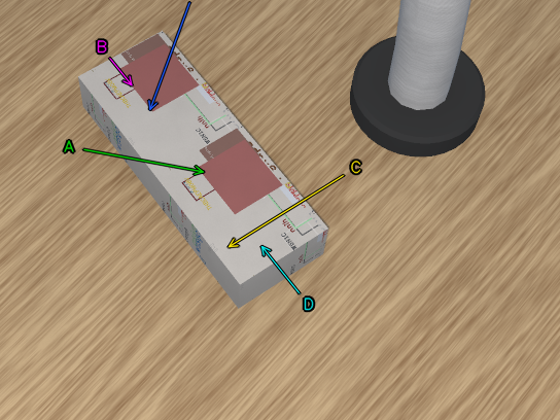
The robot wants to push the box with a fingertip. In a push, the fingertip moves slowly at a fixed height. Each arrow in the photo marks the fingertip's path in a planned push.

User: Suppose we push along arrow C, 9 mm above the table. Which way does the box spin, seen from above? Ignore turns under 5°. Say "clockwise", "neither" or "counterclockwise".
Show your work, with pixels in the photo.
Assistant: The push goes from (343, 175) to (229, 246).
In the photo, it goes mostly left.
The center of mass is at (198, 163). Projected to the push's height, it's at (198, 170).
The push's line passes below the center of mass.
Pushing left, below the center of mass, turns it clockwise.
Answer: clockwise
